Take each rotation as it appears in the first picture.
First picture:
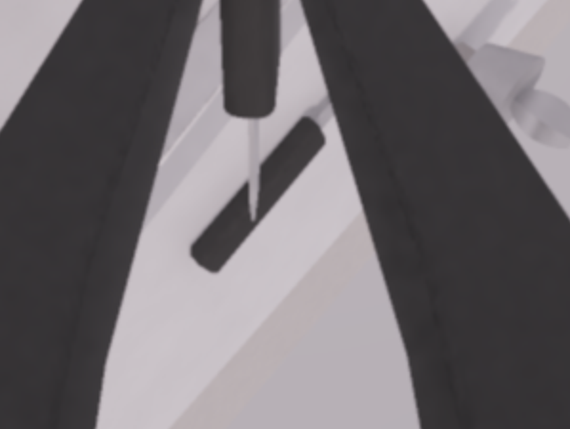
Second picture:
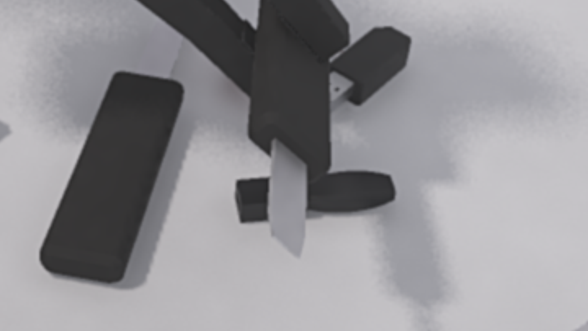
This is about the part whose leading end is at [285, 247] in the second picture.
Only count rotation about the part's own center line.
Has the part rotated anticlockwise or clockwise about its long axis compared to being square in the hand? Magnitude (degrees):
clockwise, 6.2 degrees
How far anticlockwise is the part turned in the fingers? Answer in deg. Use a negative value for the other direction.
-6.2
